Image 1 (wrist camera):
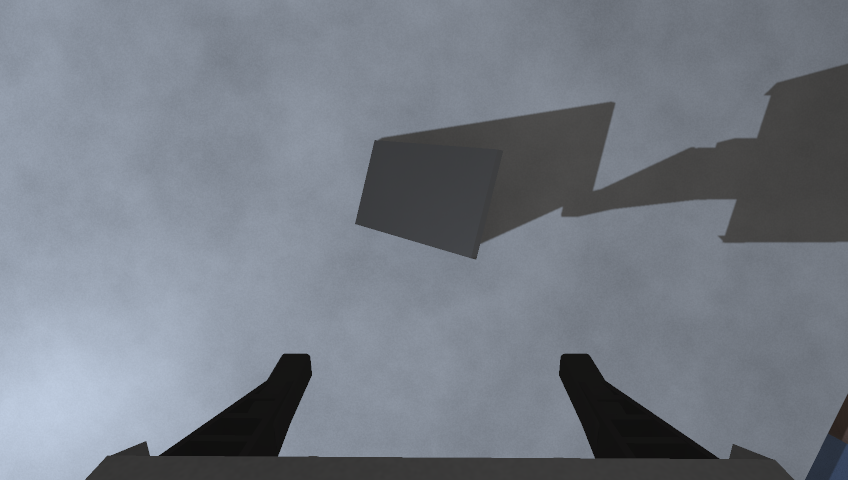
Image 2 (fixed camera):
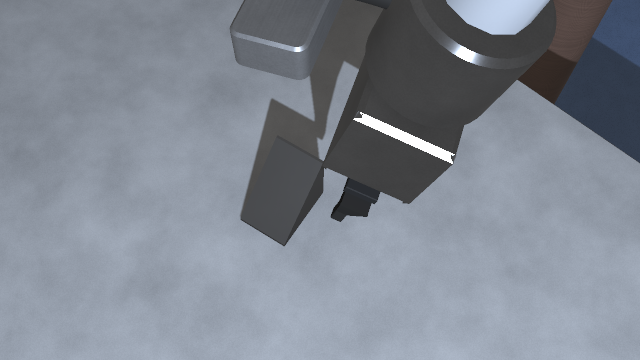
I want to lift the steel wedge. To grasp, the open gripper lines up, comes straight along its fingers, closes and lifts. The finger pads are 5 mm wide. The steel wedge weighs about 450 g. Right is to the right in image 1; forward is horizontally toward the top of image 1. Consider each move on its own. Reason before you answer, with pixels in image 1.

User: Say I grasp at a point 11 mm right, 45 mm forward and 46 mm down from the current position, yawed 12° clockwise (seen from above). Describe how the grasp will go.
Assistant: Open fingertips: (375, 189) and (552, 225)
Their height above the table: 41 mm
Way in: clear.
The fingers overlap it by 9 mm from their tips.
Width at the pads: 11 mm
Once gripped, the pads press on it about 25° from head-on.
Weight: about 450 g
Center of mass: (437, 198)
That's more twist than the pads can resist.
Answer: It swings in the fingers, since they grip too far from its center of mass.

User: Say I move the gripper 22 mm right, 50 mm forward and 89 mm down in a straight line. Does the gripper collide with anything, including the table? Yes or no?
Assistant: Path of the gripper's tip: (434, 364) to (480, 198)
Height above the table: 87 mm to -2 mm
After 79 mm, a finger hits the steel wedge at (391, 232).
Answer: Yes

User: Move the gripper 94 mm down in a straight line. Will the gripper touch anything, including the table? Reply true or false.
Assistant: Path of the gripper's tip: (434, 364) to (434, 302)
Height above the table: 87 mm to -7 mm
After 86 mm, a finger hits the table at (508, 311).
Answer: true

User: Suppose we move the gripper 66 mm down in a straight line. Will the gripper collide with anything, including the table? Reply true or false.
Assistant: Path of the gripper's tip: (434, 364) to (434, 314)
Height above the table: 87 mm to 21 mm
Nothing is in the way.
Answer: false

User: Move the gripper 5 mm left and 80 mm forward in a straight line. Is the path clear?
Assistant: Path of the gripper's tip: (434, 364) to (416, 70)
Height above the table: 87 mm to 87 mm
Nothing is in the way.
Answer: Yes.
